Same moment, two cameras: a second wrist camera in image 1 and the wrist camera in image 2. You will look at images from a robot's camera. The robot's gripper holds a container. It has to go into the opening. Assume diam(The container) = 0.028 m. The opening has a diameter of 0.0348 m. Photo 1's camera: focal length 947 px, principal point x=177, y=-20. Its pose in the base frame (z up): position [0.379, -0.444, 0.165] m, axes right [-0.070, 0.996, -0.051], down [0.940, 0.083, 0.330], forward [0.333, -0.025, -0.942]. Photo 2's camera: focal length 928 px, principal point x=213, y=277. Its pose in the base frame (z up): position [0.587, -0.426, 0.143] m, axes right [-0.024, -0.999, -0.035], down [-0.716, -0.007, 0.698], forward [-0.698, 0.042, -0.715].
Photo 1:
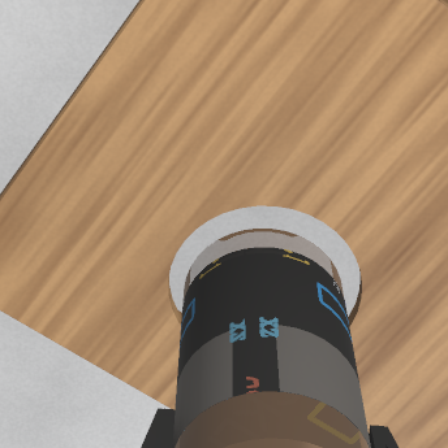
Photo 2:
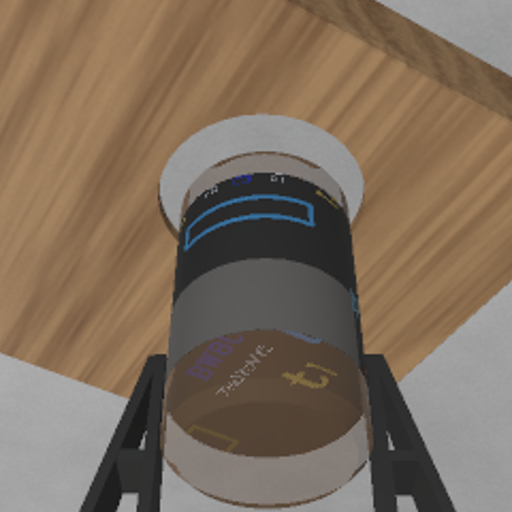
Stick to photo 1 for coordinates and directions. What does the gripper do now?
It's lined up and straight, so guide it straight in.
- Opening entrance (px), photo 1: x=264, y=289
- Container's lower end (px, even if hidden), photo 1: x=262, y=288
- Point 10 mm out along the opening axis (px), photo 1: x=266, y=326
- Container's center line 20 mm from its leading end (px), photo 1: x=266, y=369
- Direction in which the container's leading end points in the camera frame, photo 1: [0.05, -0.33, 0.94]
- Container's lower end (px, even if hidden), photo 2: x=264, y=211
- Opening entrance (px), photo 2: x=261, y=200
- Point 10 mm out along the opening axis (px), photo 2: x=261, y=240
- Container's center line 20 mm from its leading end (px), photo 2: x=264, y=295
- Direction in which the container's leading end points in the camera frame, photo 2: [0.03, -0.70, 0.72]
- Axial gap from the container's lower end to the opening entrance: 1.4 mm
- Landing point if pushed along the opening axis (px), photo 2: x=264, y=206
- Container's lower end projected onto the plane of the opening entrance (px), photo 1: x=262, y=283

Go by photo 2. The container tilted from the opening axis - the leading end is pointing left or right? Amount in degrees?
0 deg
